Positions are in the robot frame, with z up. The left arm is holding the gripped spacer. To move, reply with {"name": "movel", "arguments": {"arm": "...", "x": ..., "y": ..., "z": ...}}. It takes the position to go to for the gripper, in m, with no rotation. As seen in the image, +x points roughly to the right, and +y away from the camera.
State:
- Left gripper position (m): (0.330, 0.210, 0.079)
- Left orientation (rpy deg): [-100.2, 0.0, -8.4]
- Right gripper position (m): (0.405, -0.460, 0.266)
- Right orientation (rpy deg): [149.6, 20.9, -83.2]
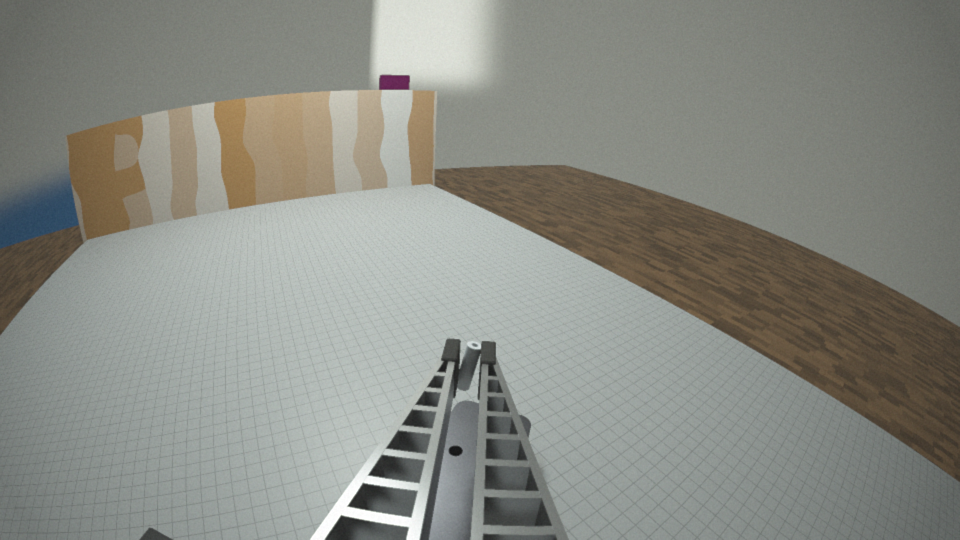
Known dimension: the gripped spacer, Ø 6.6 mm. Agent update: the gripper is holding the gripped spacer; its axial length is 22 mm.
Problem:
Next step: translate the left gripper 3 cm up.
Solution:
{"name": "movel", "arguments": {"arm": "left", "x": 0.330, "y": 0.210, "z": 0.109}}
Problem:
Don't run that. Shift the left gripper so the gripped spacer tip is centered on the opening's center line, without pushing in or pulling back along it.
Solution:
{"name": "movel", "arguments": {"arm": "left", "x": 0.327, "y": 0.204, "z": 0.079}}
